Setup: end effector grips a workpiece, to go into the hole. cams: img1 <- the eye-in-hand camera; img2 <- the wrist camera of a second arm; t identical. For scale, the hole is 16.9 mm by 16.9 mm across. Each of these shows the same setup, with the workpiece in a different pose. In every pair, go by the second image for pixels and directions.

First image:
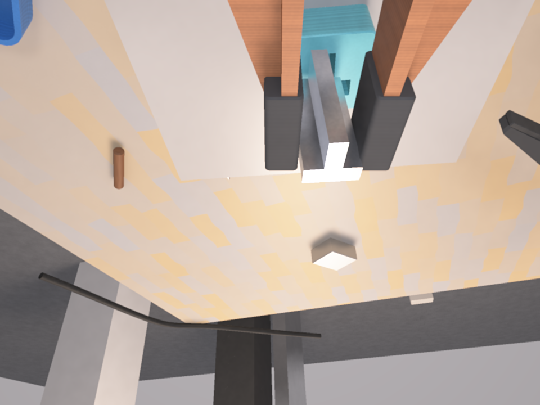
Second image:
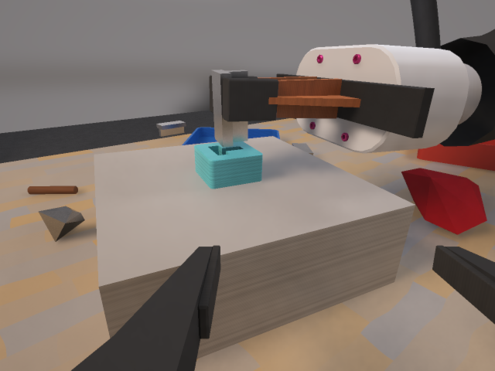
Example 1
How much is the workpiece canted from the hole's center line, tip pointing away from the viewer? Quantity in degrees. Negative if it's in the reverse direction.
3
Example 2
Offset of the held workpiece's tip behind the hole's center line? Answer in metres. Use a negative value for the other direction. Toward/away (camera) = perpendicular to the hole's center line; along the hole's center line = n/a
0.005
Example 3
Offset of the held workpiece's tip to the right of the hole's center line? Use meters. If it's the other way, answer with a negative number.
0.003

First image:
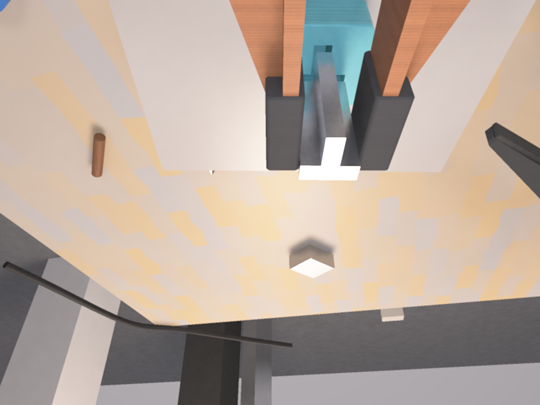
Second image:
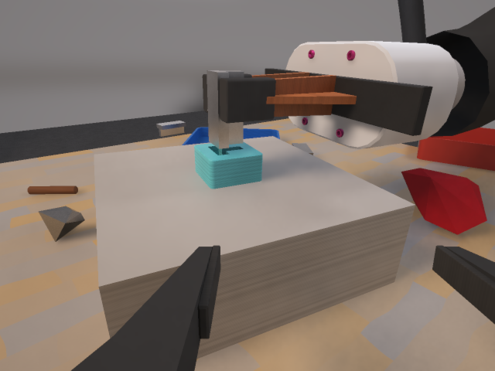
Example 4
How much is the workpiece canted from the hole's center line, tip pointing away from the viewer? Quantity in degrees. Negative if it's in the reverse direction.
0
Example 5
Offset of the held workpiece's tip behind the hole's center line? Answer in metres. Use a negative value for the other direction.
0.000
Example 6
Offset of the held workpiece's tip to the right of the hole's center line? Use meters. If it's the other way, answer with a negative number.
0.000

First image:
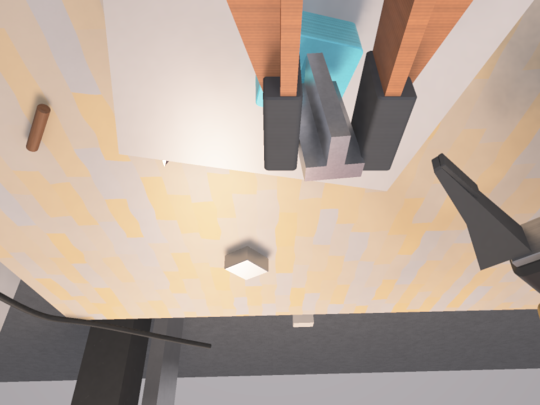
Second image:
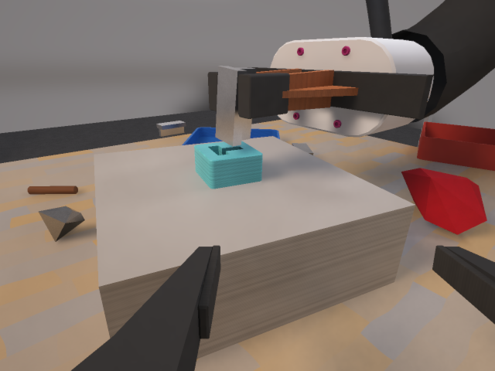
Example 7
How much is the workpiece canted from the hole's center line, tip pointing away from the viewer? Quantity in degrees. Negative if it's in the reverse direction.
4
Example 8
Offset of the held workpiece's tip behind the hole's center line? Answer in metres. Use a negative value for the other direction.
0.002
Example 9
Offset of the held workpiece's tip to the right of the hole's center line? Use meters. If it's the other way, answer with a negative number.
0.005

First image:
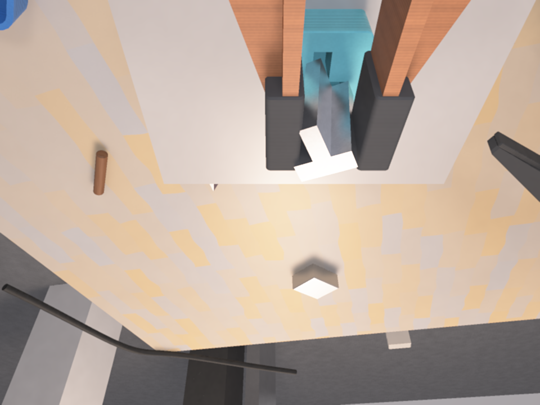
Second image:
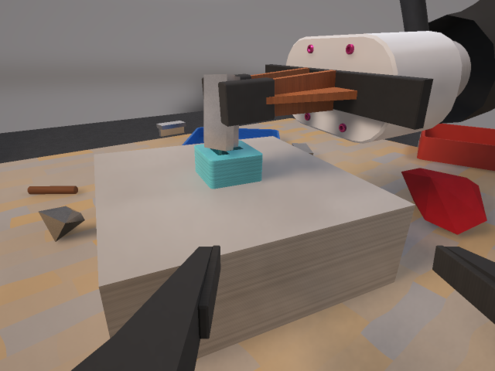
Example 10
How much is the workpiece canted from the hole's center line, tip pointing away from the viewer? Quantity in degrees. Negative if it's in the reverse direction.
-8
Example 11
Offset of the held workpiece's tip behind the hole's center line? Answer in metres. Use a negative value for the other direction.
-0.001
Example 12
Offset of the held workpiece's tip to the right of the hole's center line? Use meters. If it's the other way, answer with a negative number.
-0.001
